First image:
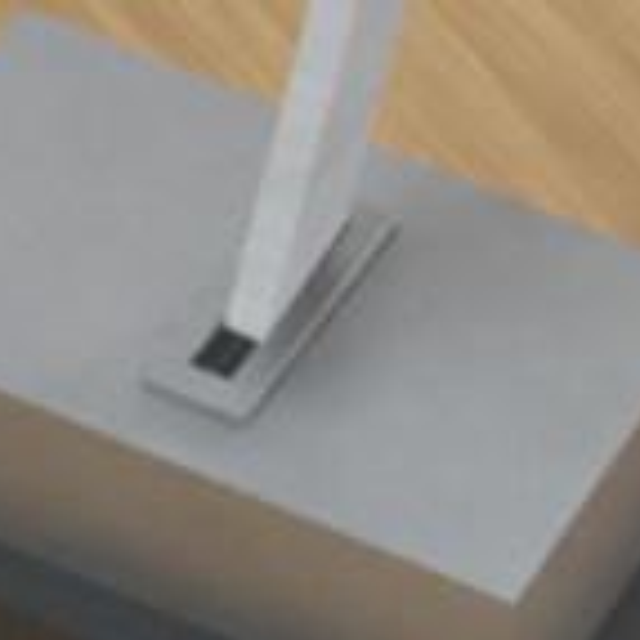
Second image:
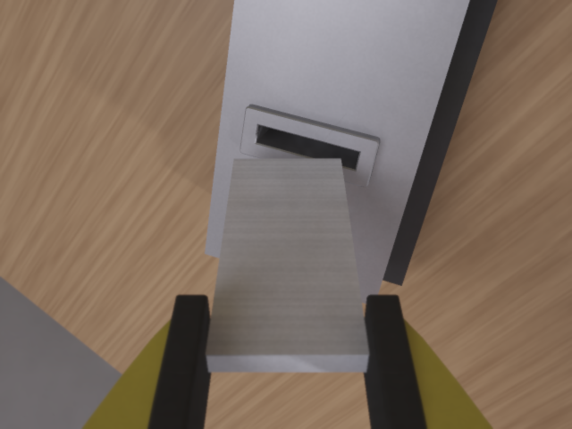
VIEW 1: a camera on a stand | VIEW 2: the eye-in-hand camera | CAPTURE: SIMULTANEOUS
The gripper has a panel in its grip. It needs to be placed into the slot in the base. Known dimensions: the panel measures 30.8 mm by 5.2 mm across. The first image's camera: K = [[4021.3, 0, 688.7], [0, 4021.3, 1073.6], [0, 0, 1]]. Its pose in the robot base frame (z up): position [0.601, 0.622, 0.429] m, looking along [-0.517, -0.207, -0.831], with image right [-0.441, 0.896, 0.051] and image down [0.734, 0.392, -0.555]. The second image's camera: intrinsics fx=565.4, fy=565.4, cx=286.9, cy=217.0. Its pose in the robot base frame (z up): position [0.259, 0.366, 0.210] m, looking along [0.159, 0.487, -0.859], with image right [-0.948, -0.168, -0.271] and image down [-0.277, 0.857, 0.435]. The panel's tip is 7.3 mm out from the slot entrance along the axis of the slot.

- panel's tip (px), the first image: [284, 276]
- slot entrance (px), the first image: [270, 291]
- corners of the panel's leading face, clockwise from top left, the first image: [305, 213], [342, 229], [263, 343], [224, 326]
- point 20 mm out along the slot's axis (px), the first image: [265, 175]
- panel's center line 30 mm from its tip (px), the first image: [341, 72]
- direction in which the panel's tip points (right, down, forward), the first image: [-0.29, 0.69, 0.66]
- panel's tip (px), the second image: [287, 165]
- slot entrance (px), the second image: [306, 147]
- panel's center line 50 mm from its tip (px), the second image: [287, 286]
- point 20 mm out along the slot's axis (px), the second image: [288, 172]
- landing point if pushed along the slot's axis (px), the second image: [294, 157]
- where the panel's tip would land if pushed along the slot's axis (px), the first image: [286, 318]
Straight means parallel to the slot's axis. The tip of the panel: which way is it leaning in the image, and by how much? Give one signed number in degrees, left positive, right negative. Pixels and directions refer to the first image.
15°
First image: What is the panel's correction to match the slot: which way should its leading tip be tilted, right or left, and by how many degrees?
Right, 15 degrees
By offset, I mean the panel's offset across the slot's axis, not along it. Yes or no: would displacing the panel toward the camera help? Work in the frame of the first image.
No
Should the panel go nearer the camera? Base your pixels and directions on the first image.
No
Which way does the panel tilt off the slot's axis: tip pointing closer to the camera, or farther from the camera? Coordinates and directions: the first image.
closer
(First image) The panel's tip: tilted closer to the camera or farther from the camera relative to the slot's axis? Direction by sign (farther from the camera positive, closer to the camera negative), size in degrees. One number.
-11
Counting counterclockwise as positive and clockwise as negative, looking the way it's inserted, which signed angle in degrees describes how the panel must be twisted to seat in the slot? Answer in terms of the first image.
-9°
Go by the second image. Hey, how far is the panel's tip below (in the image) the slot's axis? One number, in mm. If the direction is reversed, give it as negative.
3
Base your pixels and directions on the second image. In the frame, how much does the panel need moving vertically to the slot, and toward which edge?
3 mm, toward the top edge
